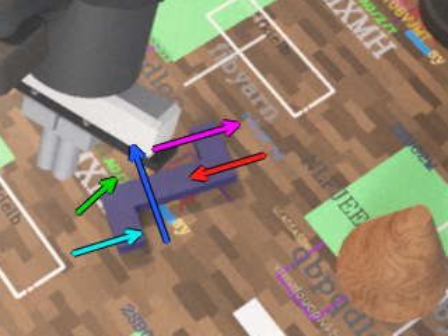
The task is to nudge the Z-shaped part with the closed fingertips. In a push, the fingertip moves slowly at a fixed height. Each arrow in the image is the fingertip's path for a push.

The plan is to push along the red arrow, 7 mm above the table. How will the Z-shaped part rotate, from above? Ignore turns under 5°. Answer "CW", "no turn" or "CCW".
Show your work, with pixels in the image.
The push goes from [263, 155] to [193, 176].
In the image, it goes mostly left.
The center of mass is at [168, 186].
The push's line passes through the center of mass.
Pushing left, through the center of mass, slides it with almost no turn.
Answer: no turn
